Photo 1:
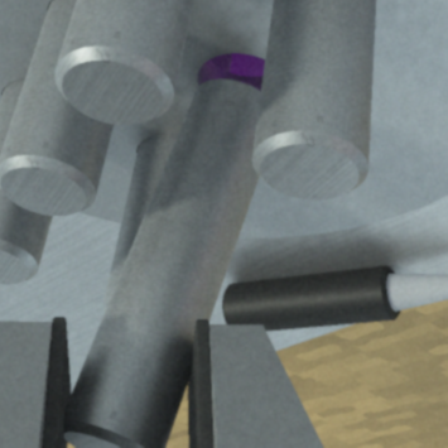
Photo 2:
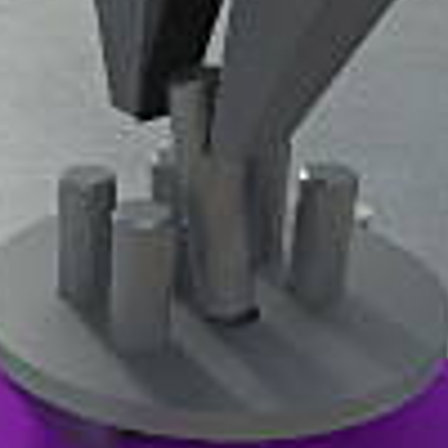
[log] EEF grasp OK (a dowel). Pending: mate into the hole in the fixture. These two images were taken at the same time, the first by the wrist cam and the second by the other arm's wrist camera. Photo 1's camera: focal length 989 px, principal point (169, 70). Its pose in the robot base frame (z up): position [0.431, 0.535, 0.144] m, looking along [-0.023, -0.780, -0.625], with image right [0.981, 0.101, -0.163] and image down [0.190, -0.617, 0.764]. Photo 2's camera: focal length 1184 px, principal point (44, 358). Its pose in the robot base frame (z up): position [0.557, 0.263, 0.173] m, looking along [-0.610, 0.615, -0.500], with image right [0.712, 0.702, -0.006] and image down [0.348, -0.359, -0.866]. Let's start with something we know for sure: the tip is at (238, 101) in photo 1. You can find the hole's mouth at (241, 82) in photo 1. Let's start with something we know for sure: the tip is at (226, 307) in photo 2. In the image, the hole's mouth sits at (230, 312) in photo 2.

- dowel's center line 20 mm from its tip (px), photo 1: (188, 234)
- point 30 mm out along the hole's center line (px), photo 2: (242, 167)
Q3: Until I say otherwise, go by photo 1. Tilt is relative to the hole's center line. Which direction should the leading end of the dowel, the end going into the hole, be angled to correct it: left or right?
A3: left
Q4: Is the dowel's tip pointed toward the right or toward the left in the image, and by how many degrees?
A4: Toward the right, 10°
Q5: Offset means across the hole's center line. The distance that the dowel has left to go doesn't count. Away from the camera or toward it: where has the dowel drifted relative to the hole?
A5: Away from it
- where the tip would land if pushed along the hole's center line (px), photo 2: (226, 315)
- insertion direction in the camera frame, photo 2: [0.01, 0.87, 0.50]
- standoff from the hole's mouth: 2 mm
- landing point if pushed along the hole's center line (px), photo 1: (240, 90)
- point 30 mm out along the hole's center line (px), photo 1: (209, 292)
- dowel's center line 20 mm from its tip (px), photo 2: (213, 211)
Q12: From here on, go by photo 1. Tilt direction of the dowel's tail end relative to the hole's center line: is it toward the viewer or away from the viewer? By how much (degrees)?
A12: 4 degrees away
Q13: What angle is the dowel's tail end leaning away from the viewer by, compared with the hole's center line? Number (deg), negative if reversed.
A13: 4
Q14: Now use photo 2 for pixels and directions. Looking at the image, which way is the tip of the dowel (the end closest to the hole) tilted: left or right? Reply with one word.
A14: right
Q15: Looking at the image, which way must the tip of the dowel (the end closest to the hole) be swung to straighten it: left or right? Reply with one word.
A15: left
